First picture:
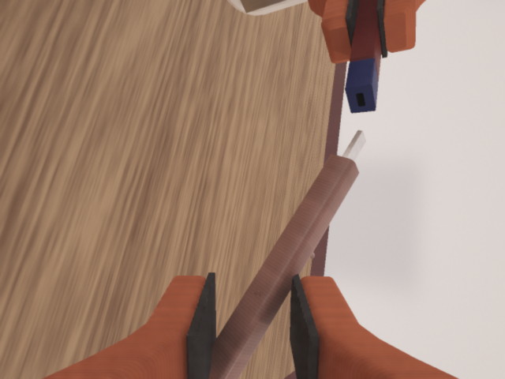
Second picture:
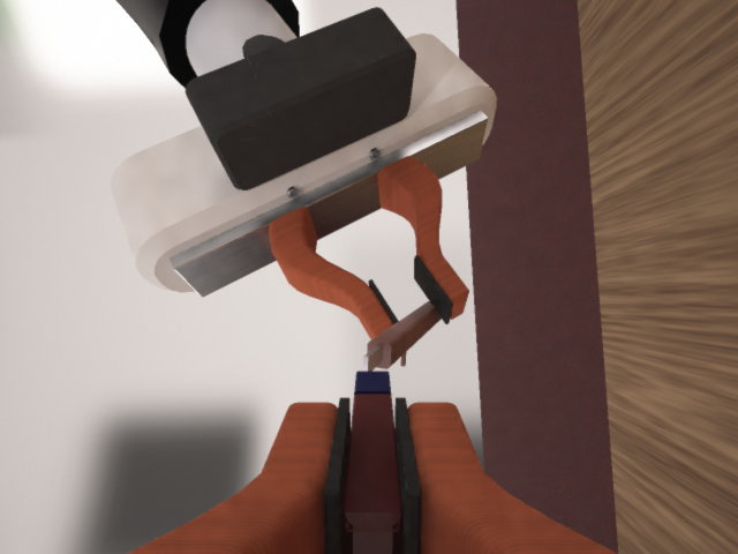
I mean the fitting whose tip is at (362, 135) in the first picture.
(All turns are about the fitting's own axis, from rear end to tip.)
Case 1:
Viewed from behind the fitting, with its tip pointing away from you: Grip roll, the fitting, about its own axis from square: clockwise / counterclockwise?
counterclockwise
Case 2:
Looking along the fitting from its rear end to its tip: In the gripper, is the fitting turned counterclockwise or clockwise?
counterclockwise
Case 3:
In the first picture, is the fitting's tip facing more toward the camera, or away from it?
away
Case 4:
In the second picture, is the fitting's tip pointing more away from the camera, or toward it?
toward
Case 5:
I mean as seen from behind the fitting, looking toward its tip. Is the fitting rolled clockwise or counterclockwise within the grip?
counterclockwise
